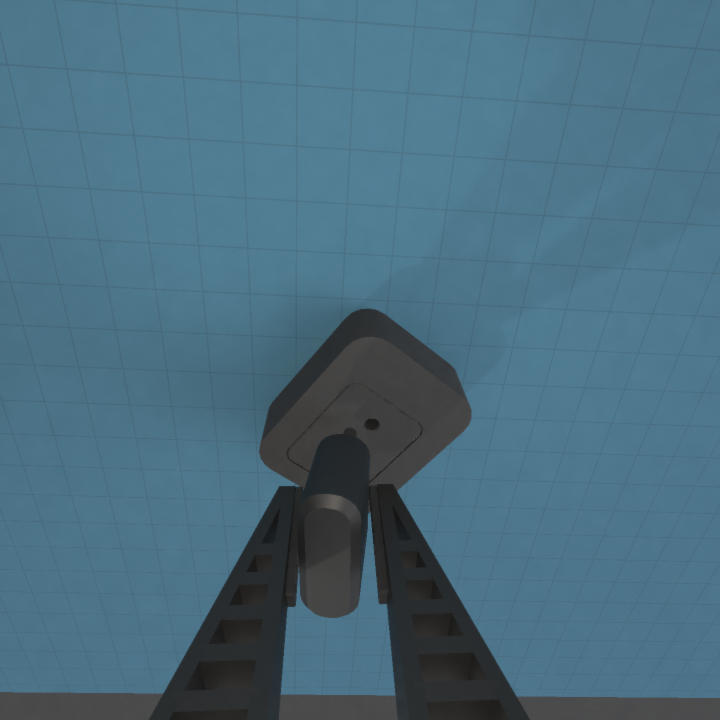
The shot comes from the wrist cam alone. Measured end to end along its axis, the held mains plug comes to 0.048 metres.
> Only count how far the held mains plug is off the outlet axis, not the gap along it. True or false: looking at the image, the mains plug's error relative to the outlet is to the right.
False

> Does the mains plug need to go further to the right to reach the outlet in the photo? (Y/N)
Y

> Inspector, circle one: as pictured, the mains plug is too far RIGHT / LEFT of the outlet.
Left

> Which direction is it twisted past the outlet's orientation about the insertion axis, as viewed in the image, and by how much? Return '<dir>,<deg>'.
counterclockwise,39

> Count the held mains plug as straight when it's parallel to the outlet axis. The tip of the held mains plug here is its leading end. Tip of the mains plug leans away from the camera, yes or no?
Yes

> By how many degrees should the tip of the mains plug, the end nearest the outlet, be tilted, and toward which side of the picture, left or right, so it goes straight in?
7° to the left

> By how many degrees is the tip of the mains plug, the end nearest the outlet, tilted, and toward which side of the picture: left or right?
7° to the right

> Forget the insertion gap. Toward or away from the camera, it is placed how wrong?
Too far away from the camera
